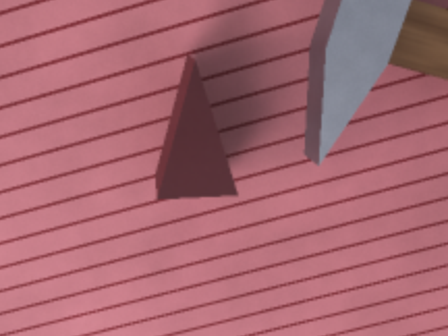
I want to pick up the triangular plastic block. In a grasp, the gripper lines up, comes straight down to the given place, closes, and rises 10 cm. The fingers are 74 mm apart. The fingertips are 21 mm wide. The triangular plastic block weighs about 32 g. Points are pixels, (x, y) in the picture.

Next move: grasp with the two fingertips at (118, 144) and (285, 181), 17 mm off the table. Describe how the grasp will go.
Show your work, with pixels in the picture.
Way in: clear.
The fingers overlap it by 27 mm from their tips.
Width at the pads: 30 mm
Once gripped, the pads press on it head-on.
Weight: about 32 g
Center of mass: (192, 144), 10 mm horizontally from the middle of where it's gripped
The pads can hold that.
Answer: It's held firmly, and lifts cleanly.
